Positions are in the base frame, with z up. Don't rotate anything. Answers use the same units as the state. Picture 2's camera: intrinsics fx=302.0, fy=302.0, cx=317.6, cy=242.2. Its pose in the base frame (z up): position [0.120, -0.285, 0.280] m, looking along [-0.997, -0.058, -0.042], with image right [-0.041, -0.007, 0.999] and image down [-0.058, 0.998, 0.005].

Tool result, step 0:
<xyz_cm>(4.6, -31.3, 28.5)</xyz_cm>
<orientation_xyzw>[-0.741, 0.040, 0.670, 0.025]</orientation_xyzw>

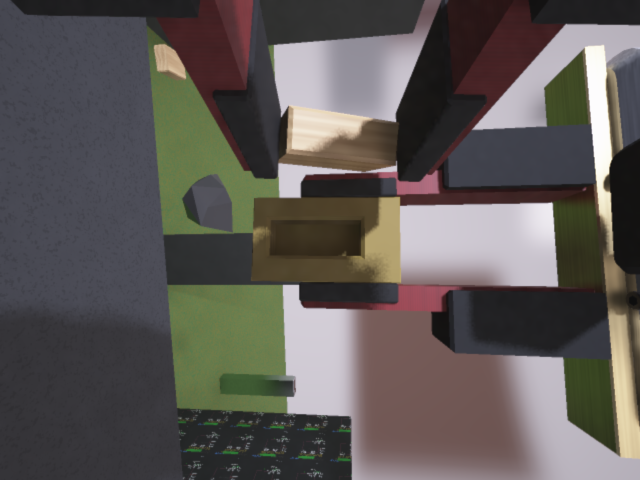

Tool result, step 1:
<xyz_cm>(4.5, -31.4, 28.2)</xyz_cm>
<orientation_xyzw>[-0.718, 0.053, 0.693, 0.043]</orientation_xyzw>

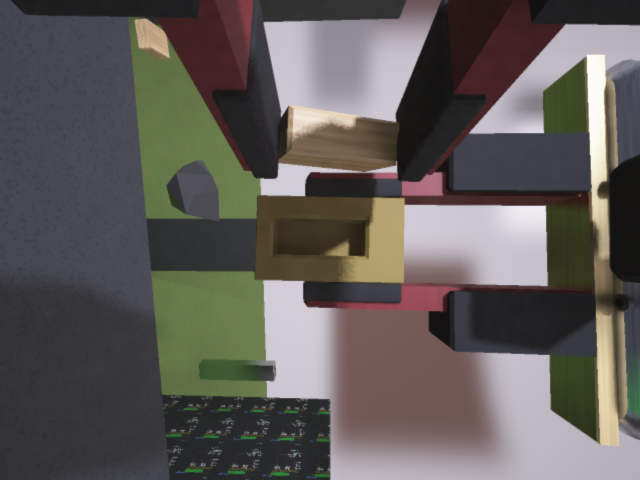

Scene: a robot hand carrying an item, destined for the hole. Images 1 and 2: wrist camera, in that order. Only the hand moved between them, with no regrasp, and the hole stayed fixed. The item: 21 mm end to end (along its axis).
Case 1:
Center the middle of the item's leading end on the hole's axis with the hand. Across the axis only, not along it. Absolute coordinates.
(4.5, -28.9, 28.1)
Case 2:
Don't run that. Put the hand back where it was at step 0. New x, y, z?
(4.6, -31.3, 28.5)
